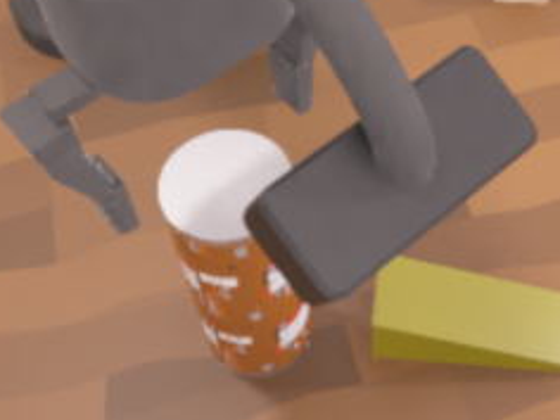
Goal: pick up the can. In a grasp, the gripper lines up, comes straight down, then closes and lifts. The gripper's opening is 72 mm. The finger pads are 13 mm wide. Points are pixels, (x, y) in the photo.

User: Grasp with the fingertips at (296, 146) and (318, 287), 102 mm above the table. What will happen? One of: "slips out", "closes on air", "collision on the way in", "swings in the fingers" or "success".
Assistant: slips out
